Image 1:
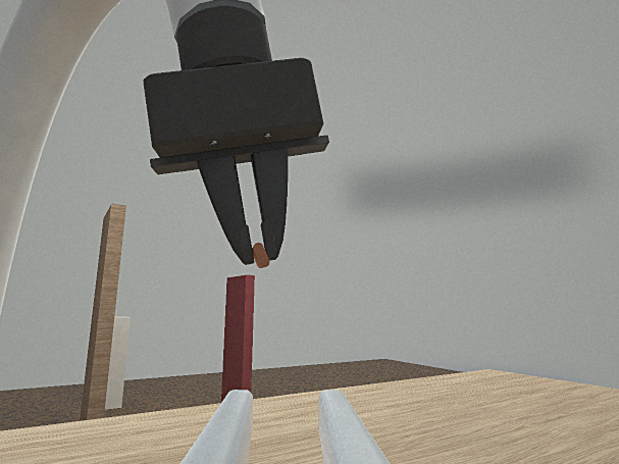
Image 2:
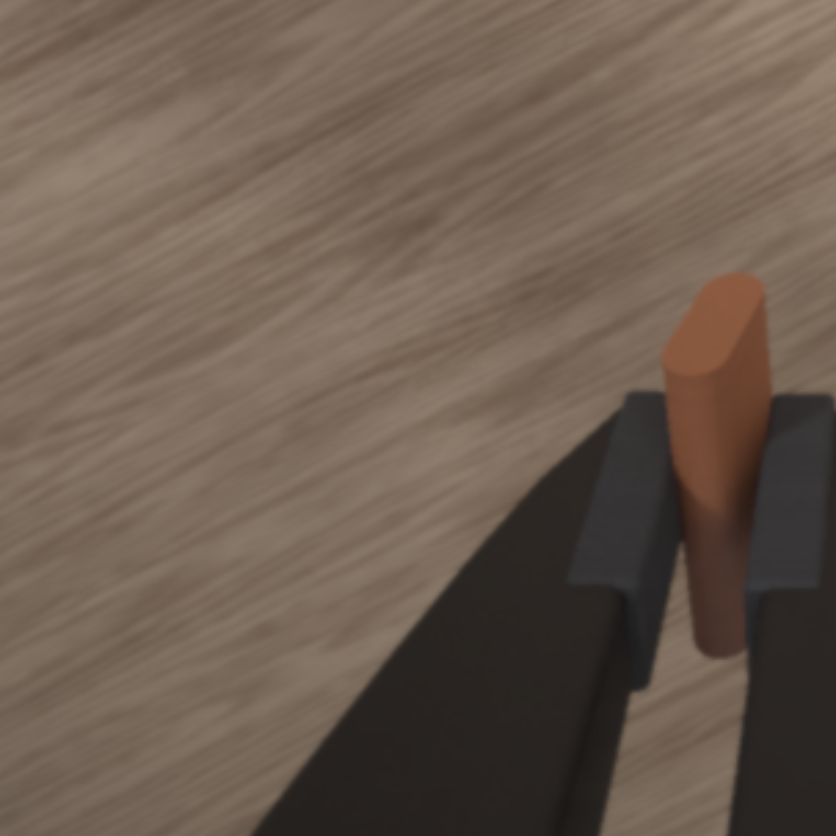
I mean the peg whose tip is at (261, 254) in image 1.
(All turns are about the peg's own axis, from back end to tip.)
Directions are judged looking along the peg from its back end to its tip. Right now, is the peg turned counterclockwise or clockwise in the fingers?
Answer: Clockwise

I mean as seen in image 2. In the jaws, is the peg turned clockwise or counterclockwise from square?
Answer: Clockwise

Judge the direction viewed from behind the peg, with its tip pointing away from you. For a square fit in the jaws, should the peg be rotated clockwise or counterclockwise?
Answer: Counterclockwise

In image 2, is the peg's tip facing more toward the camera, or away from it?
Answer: Away

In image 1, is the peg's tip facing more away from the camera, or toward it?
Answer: Toward

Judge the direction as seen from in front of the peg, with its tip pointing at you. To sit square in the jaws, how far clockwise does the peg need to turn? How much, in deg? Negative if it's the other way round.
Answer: 13.1
